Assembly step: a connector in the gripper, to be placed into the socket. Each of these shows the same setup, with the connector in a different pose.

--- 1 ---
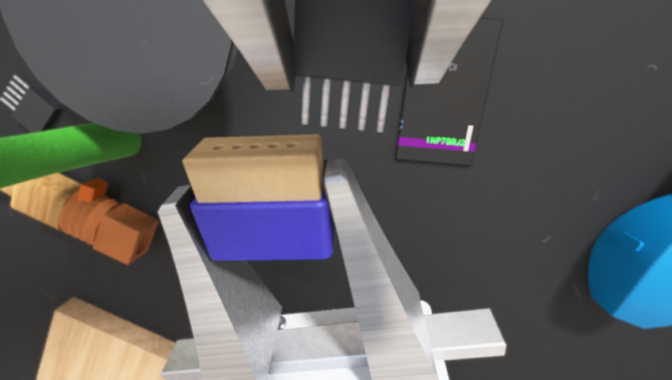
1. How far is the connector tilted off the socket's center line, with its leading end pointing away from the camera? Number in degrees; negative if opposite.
-9
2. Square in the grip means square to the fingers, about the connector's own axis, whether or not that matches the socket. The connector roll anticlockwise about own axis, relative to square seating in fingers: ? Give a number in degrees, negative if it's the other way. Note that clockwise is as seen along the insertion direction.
0

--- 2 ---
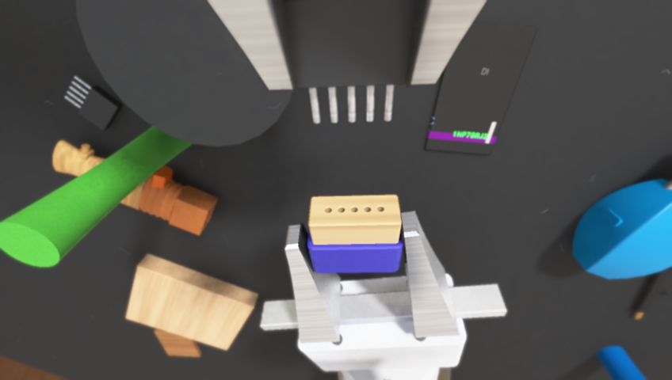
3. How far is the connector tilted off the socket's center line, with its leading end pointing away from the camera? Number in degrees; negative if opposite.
0
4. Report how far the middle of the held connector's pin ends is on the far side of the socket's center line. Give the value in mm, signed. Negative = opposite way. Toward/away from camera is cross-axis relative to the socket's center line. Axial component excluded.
0.0
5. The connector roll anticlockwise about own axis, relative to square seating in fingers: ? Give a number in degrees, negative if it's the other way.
0

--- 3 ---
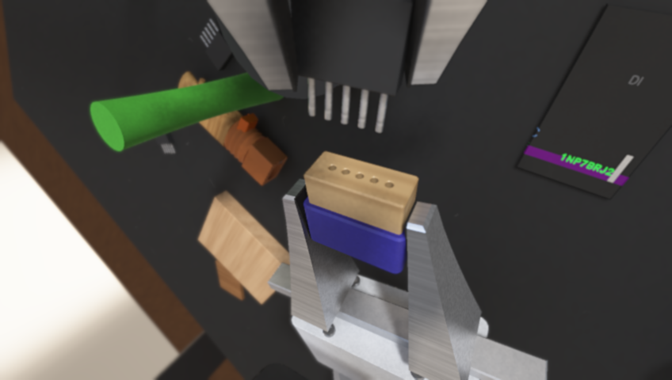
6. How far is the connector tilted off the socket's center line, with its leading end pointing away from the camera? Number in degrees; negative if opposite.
-2
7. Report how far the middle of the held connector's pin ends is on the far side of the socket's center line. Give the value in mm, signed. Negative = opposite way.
+1.4
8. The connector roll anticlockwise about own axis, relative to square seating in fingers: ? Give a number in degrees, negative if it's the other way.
-20

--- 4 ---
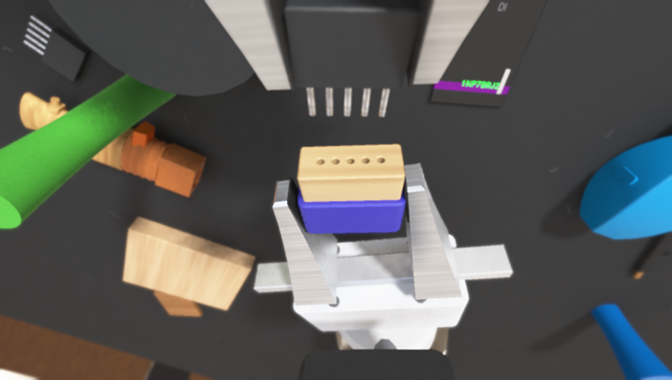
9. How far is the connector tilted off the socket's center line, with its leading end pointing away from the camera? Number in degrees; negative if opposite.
+6
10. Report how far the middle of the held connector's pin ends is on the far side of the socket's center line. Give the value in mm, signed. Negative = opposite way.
+2.0
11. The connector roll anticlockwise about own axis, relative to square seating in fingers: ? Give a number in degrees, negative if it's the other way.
0

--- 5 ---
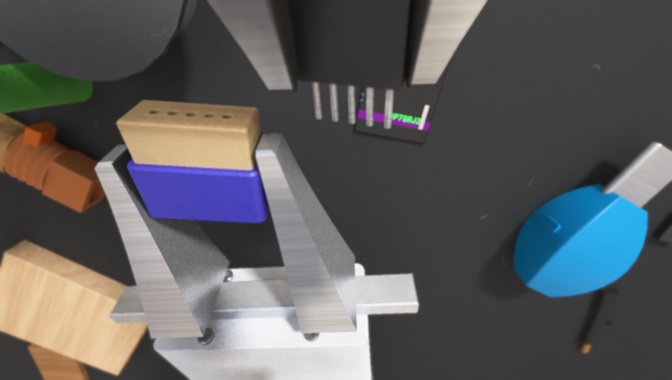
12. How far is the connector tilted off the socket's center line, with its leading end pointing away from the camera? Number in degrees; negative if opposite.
+2
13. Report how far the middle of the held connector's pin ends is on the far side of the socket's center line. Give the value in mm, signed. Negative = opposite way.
-8.0
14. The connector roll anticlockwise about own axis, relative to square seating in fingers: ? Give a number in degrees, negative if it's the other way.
-18

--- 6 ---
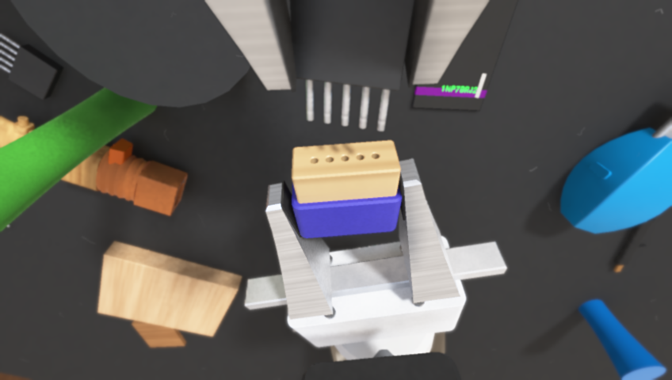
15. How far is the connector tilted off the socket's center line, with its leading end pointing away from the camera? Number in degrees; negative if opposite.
-14
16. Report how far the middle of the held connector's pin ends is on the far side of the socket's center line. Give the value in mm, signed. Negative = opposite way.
-2.2
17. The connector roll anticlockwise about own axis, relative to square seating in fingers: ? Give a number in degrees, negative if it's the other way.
-12

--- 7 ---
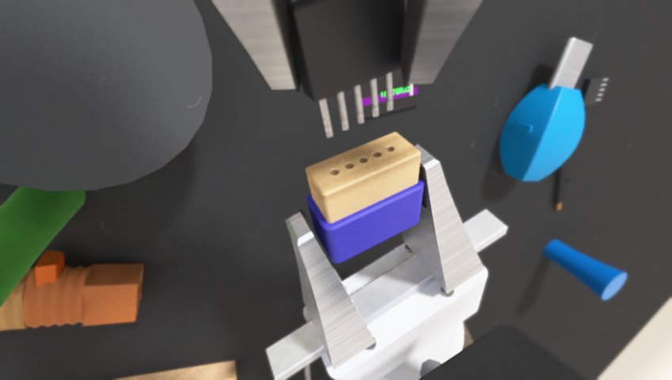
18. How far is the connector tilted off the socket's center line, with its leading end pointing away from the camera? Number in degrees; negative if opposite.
-2
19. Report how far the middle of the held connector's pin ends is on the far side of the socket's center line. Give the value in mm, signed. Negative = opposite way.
0.0
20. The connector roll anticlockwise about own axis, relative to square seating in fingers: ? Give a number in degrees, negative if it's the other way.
+30

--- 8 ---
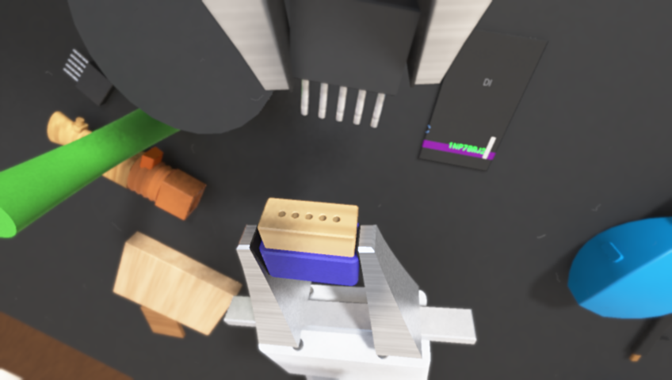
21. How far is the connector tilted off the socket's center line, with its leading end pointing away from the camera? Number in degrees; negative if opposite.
+2
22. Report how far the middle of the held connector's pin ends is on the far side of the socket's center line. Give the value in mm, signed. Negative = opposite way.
+4.0
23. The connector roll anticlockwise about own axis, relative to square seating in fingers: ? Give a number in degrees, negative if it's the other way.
-7
